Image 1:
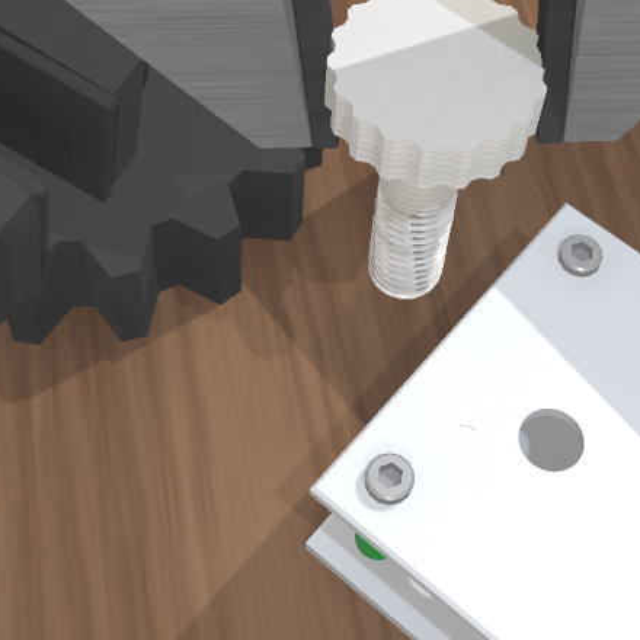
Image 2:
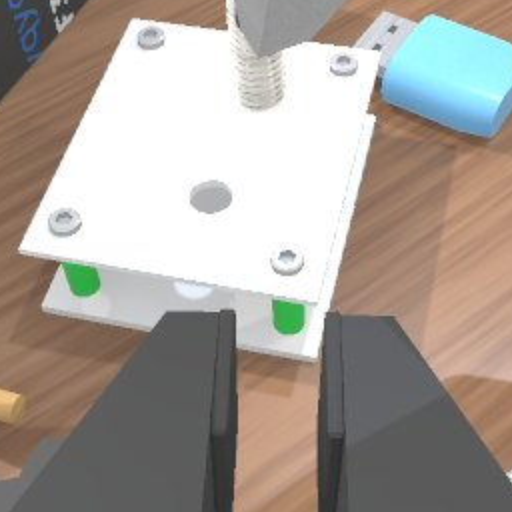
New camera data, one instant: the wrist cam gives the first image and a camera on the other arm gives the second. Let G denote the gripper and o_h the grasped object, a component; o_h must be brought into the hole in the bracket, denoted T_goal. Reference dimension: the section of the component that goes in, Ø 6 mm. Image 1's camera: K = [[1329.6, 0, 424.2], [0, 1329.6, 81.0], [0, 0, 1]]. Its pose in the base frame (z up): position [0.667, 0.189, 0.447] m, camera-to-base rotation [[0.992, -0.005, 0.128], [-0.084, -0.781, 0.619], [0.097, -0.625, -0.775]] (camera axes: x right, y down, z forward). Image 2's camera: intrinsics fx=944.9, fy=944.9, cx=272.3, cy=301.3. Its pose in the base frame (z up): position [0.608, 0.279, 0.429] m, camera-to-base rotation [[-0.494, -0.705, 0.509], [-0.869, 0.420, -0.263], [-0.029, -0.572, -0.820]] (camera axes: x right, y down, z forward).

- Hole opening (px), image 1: (551, 439)
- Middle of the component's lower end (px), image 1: (404, 268)
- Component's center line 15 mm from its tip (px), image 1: (422, 159)
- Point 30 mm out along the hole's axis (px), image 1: (612, 291)
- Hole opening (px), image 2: (211, 196)
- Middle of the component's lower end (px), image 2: (259, 95)
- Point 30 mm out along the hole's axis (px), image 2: (191, 37)
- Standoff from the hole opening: 34.6 mm
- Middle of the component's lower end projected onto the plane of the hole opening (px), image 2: (269, 279)
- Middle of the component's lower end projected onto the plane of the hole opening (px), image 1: (375, 446)
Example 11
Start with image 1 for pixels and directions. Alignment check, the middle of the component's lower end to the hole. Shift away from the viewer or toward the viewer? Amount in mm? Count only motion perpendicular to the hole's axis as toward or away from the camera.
Away, 6.5 mm
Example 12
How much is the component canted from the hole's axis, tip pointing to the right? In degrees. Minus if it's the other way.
0
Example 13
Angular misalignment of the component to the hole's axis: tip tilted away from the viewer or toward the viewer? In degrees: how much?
0 degrees
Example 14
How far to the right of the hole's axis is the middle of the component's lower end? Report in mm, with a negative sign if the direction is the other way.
-16.8
